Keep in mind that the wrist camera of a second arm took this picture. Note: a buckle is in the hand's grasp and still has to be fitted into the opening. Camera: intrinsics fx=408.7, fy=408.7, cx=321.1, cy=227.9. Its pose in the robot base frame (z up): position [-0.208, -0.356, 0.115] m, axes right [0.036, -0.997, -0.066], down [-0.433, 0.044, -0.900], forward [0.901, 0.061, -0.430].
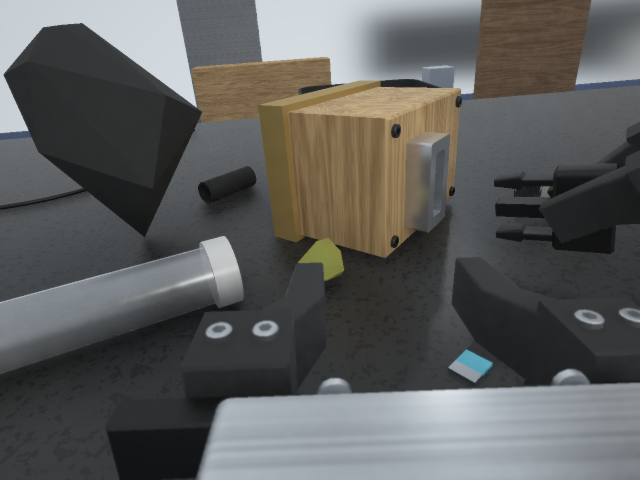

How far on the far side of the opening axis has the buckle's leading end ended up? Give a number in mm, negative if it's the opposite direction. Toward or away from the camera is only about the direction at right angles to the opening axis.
2

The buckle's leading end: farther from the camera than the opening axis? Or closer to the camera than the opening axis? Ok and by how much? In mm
2 mm farther

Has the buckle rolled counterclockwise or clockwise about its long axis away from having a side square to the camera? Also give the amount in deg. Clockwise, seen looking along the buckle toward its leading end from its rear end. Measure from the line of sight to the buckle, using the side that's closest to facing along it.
21° counterclockwise

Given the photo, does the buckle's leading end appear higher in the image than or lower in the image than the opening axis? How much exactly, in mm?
5 mm lower

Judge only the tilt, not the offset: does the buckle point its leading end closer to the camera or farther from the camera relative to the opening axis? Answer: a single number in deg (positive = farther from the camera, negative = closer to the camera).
1

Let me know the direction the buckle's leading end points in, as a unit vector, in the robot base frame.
[0.52, 0.84, -0.14]

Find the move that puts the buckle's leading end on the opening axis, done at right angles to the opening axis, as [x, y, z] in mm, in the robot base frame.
[0.2, -0.2, 5.5]

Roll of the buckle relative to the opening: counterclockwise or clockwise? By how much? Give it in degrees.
0°

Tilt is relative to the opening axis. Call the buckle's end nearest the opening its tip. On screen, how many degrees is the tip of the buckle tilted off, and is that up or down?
8°, down

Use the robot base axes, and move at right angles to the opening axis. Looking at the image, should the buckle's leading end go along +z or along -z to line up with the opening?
+z
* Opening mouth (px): [438, 183]
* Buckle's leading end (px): [497, 206]
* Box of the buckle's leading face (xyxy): [493, 174, 500, 238]
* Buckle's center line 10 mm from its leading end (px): [525, 207]
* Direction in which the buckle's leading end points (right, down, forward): [-0.81, -0.06, 0.58]
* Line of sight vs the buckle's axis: 78°
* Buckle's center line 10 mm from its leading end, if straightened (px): [525, 211]
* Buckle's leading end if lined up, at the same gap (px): [499, 192]
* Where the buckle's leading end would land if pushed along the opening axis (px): [437, 196]
